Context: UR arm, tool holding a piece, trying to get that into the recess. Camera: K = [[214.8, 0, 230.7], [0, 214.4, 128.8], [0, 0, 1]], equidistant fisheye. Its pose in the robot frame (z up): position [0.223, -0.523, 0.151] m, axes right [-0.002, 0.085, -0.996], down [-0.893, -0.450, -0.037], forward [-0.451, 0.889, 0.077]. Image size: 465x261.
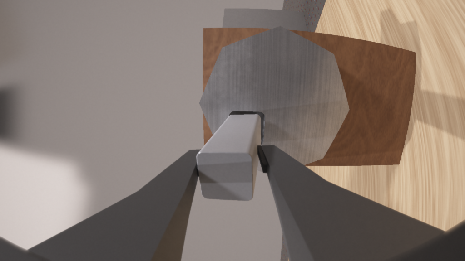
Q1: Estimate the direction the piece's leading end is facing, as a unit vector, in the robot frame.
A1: [-0.18, 0.98, -0.09]

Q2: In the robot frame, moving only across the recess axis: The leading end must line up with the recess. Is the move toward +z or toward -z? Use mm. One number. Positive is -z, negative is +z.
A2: 1.1

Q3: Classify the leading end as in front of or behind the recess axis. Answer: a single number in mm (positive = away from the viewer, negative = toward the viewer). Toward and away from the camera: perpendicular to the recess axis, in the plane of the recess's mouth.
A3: 0.3

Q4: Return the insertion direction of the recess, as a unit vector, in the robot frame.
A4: [-0.18, 0.98, 0.00]

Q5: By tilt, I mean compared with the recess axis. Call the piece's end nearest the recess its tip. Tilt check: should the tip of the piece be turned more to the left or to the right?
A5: left

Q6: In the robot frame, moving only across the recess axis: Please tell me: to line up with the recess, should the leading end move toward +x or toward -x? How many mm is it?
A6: +x, 0.2 mm

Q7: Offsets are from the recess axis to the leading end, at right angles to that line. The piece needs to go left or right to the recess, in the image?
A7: Right

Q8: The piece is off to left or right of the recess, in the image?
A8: Left

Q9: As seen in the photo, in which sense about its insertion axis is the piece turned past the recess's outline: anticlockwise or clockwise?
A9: anticlockwise

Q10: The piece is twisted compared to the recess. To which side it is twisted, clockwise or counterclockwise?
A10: Counterclockwise
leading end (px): [244, 130]
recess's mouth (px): [246, 128]
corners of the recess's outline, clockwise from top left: [229, 110], [265, 112], [263, 146], [228, 144]
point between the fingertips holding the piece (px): [231, 150]
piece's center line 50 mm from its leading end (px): [231, 162]
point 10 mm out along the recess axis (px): [246, 133]
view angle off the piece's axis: 18°
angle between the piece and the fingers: 10°
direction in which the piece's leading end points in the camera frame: [0.18, -0.28, 0.94]
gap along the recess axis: 2.2 mm
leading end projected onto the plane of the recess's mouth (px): [244, 129]
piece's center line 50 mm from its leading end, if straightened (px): [242, 163]
